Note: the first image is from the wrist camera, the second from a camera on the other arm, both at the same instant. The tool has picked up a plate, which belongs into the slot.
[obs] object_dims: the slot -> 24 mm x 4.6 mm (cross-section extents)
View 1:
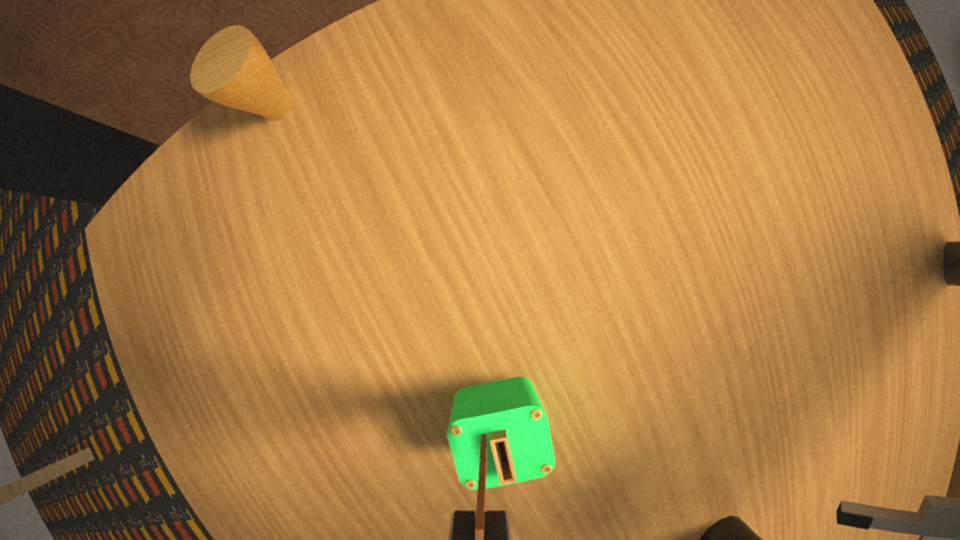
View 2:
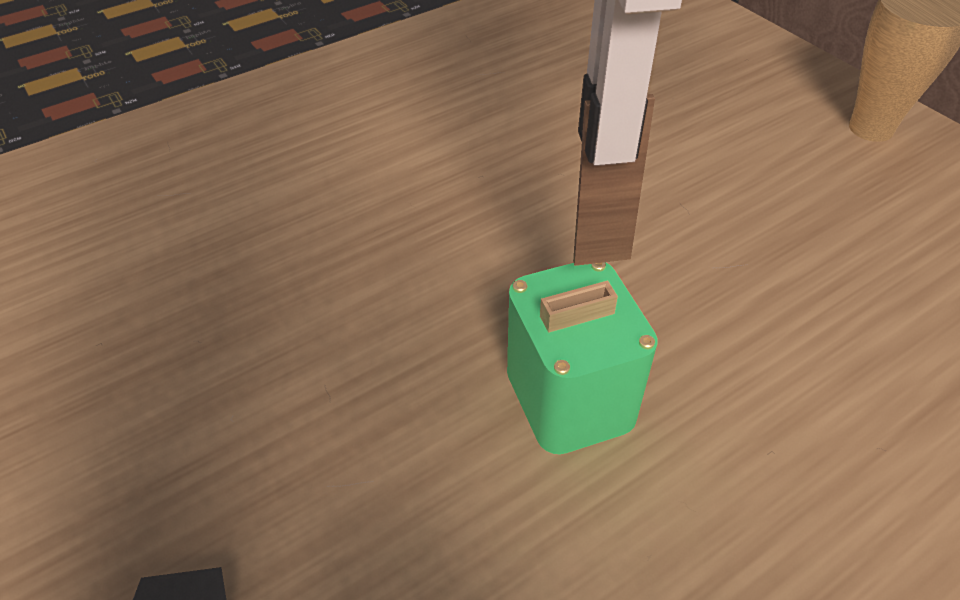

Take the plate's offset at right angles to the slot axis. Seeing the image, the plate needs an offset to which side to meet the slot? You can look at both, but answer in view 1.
The right
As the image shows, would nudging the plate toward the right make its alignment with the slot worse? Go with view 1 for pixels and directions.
No
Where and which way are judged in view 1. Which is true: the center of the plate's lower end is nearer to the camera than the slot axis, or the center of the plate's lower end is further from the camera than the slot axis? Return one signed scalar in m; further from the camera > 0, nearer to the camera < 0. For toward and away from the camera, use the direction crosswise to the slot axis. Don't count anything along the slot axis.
-0.011
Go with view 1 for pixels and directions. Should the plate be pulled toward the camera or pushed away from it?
pushed
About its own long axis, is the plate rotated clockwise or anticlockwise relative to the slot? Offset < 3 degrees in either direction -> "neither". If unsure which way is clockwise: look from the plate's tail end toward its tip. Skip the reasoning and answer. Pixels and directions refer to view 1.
Clockwise
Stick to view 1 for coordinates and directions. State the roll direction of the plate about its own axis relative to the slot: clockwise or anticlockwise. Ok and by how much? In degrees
12 degrees clockwise
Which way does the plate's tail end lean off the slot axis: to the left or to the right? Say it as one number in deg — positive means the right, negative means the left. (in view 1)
-2
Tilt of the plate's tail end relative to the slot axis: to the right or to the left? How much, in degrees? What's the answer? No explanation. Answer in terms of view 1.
2 degrees left
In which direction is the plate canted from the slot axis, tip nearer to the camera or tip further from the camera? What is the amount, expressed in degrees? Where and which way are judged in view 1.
1 degree nearer
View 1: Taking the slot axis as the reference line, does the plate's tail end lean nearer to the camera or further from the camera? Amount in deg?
1 degree further
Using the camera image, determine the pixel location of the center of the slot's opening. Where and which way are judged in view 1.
(503, 462)
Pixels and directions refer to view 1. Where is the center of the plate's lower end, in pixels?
(483, 452)
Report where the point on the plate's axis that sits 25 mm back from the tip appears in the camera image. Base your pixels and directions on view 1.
(482, 480)
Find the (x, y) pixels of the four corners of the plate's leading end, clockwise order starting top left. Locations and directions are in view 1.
(481, 433), (486, 433), (486, 471), (481, 471)
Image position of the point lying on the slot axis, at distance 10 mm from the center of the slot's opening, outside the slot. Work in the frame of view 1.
(504, 471)
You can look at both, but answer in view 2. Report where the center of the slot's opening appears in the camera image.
(579, 297)
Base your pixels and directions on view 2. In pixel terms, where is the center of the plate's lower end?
(601, 260)
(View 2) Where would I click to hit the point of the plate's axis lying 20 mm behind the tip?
(606, 221)
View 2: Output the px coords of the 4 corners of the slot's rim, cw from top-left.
(548, 301), (605, 285), (610, 293), (552, 309)
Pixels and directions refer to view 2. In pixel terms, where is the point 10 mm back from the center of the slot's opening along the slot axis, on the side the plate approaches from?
(581, 279)
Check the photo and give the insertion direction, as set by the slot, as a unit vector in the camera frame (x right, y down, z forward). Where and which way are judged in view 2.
[0.01, 0.66, 0.75]
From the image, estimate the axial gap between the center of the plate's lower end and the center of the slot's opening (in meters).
0.008
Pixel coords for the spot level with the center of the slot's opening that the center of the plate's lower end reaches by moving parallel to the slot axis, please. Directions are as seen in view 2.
(599, 275)
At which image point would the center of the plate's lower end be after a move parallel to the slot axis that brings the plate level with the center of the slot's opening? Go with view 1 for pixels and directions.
(483, 445)
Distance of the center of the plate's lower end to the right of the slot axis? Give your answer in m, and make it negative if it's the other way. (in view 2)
0.006
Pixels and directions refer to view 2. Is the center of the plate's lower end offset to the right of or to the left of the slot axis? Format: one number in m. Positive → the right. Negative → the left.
0.006
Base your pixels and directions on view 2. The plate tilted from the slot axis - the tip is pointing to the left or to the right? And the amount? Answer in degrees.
2 degrees right
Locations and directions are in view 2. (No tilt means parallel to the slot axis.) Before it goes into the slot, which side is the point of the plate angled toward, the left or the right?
It's angled toward the right.
